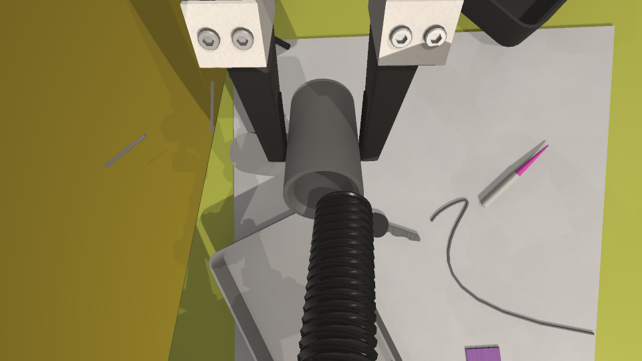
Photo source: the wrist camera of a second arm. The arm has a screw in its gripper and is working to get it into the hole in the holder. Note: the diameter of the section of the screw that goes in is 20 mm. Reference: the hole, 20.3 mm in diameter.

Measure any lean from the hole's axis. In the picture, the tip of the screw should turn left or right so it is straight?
left
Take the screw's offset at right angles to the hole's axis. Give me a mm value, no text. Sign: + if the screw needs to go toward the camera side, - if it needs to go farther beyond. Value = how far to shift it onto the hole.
4.9
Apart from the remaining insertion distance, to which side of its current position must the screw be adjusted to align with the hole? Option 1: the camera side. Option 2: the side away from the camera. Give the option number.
1
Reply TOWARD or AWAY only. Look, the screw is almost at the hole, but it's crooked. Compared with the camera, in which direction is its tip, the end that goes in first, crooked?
AWAY
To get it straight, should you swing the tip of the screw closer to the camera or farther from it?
closer
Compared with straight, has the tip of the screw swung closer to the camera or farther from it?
farther
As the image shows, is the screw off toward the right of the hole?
Yes
